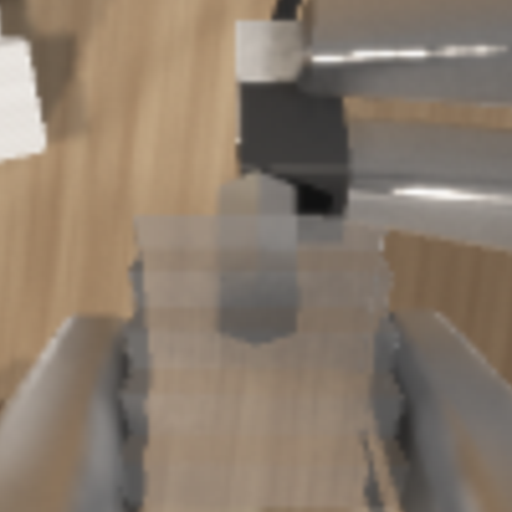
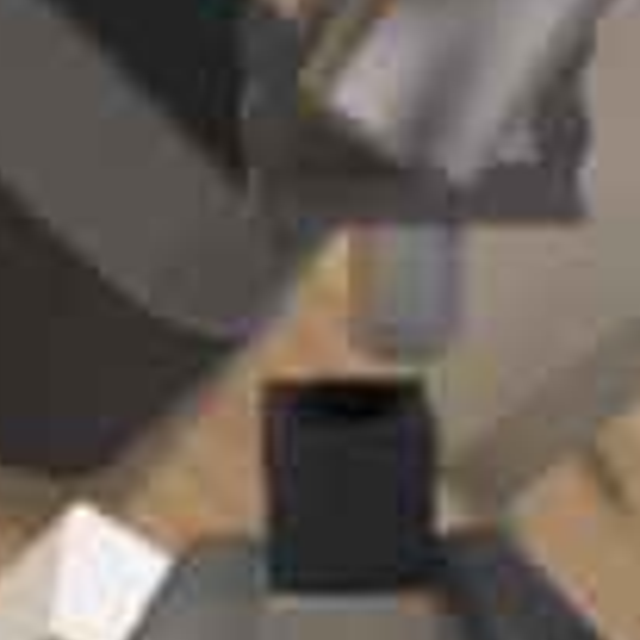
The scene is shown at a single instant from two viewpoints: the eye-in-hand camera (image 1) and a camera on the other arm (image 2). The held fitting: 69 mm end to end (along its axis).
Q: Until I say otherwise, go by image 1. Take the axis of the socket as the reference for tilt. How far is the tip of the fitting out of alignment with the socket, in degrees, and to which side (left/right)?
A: 2 degrees, right
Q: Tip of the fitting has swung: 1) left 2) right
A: 2
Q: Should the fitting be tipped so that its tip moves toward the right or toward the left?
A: Its tip should move toward the left.
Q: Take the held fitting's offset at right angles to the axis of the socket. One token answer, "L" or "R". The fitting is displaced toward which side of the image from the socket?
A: L
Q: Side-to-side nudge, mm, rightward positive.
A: 4 mm
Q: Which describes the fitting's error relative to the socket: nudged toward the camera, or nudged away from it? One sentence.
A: It's nudged toward the camera.
